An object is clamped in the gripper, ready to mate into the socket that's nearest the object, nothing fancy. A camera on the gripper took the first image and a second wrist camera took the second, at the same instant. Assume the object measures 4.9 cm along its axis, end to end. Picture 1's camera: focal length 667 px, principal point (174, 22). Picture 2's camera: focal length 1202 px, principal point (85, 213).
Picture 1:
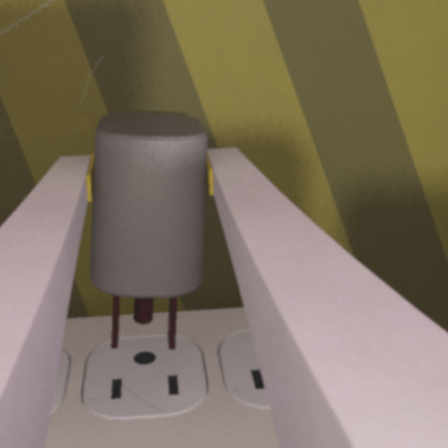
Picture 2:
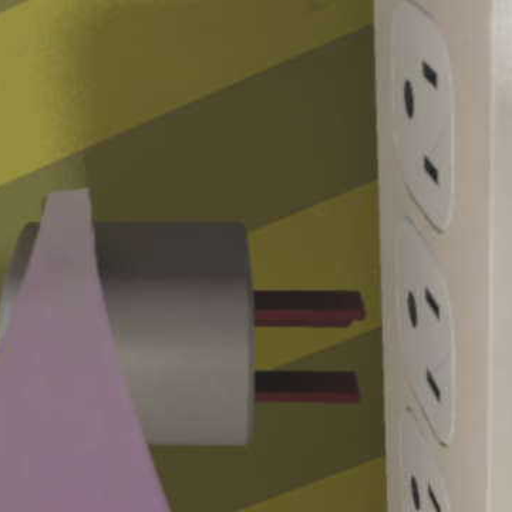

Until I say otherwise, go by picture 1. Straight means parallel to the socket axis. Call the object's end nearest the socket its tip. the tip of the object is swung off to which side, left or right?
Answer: left
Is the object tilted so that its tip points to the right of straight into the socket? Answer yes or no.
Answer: no
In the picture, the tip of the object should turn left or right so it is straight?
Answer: right
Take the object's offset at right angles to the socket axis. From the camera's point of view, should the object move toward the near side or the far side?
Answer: Toward the near side.
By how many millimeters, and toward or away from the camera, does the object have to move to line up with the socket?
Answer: 1.4 mm toward the camera.
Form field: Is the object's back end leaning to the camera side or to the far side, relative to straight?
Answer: The back end leans 5° to the far side.
